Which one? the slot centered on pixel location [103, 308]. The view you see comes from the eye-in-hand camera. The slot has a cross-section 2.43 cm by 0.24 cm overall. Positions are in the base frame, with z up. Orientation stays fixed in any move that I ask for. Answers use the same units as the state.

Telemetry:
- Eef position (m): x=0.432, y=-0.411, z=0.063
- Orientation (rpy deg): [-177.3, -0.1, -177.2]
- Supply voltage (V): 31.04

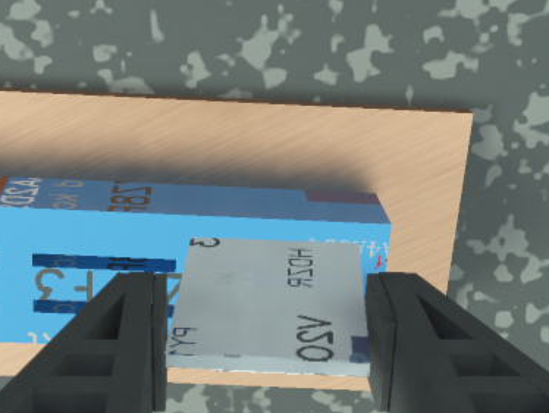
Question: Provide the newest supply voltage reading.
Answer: 31.04 V
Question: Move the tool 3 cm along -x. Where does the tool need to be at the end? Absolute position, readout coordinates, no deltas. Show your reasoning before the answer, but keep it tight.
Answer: Now at x=0.432, y=-0.411, z=0.063
Move by x=-0.030, y=0.000, z=0.000
x: 0.432 - 0.030 = 0.402
y: -0.411 + 0.000 = -0.411
z: 0.063 + 0.000 = 0.063
Final answer: x=0.402, y=-0.411, z=0.063
